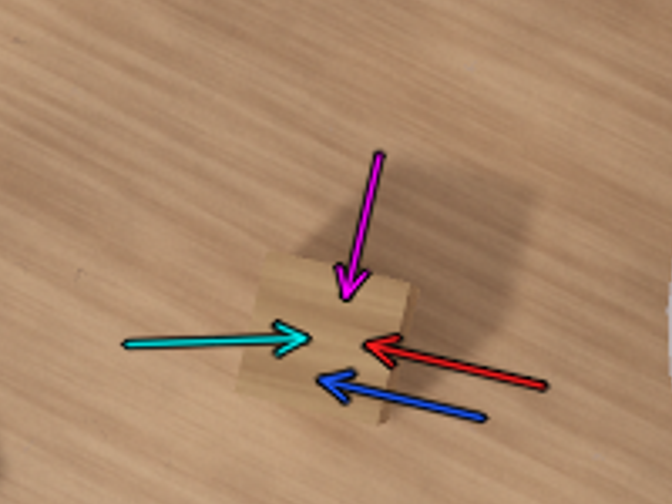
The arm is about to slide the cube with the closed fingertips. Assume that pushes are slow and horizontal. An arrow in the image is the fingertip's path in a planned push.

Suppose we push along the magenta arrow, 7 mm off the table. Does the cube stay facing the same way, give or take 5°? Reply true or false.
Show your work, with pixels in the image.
The push goes from (379, 155) to (346, 296).
In the image, it goes mostly down.
The center of mass is at (330, 338). Projected to the push's height, it's at (335, 339).
The push's line passes through the center of mass.
Pushing down, through the center of mass, slides it with almost no turn.
Answer: true
